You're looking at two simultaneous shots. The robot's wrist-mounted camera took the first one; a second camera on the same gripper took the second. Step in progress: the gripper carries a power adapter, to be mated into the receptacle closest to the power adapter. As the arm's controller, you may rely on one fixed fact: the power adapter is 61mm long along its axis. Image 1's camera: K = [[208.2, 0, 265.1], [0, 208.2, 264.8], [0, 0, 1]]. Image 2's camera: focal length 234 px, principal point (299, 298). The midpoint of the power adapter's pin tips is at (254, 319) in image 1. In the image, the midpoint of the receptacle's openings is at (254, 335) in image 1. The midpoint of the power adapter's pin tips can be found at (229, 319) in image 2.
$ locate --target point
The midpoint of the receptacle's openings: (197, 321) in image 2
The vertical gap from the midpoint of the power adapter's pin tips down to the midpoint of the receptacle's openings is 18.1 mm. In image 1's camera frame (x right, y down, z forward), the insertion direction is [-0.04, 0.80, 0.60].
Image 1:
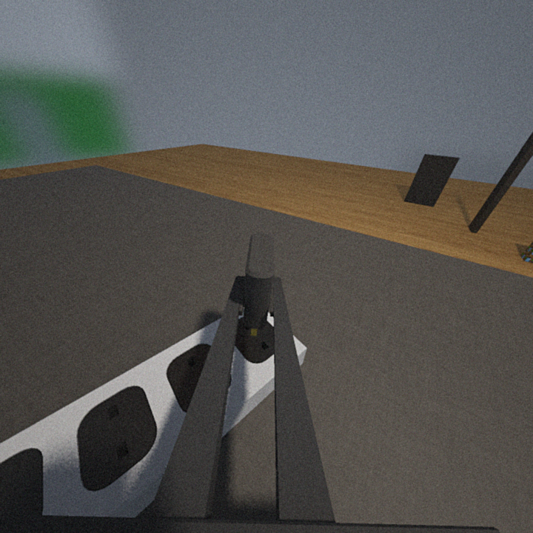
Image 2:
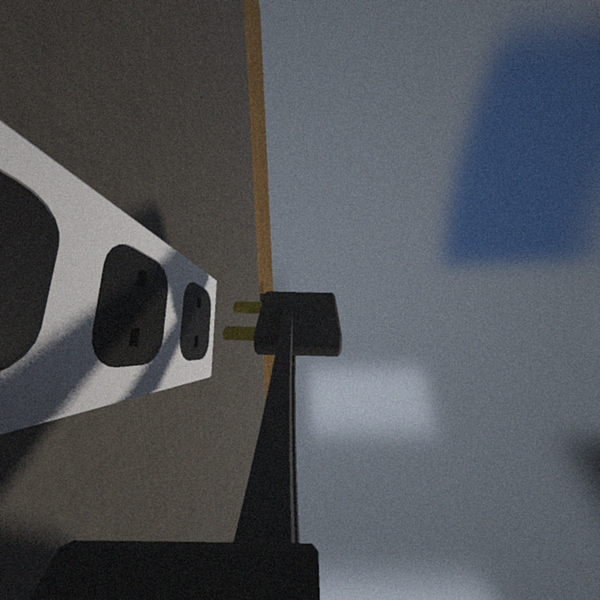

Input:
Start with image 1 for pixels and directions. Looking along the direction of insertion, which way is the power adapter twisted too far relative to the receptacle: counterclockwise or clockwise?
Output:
clockwise

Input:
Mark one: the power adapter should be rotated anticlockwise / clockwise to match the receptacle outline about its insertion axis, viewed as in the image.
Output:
anticlockwise

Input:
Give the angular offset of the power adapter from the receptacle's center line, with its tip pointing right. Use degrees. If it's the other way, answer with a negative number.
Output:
-3

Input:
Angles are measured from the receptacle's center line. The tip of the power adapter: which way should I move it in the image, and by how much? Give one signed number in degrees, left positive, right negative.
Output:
-3°

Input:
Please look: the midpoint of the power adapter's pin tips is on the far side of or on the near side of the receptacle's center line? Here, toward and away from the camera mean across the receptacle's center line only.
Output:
Far side
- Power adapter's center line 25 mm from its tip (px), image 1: (257, 295)
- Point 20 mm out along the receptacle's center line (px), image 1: (255, 318)
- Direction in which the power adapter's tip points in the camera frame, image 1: [-0.09, 0.79, 0.60]
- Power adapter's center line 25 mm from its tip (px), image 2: (273, 320)
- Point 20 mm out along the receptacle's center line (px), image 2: (232, 320)
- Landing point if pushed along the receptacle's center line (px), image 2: (198, 319)
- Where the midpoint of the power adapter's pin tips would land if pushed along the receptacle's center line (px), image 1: (254, 334)
